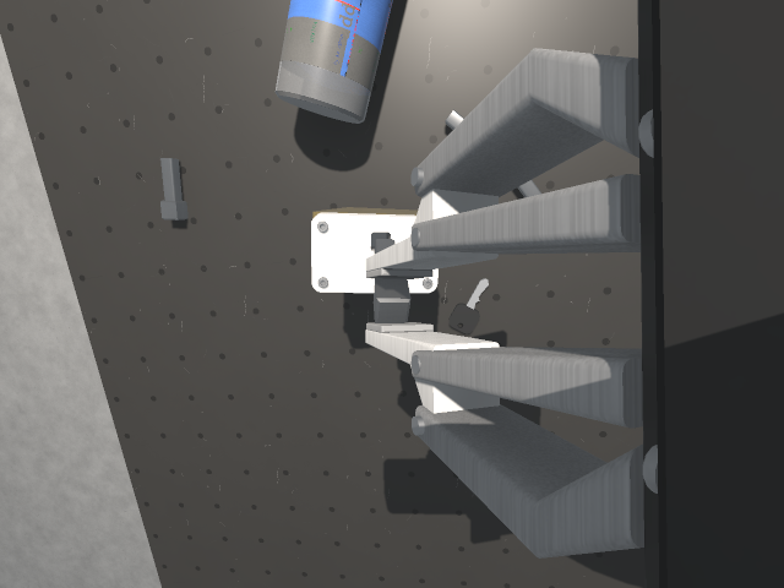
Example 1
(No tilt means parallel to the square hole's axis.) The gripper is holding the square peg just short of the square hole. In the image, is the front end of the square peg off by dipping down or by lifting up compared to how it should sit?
up
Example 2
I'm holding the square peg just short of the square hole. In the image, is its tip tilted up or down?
Up
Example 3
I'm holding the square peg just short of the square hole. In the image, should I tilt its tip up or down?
Down
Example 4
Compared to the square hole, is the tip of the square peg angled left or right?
Right.
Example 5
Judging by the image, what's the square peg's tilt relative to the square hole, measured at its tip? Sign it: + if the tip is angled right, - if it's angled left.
2°
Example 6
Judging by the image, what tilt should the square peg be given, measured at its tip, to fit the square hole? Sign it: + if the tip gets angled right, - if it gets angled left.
-2°
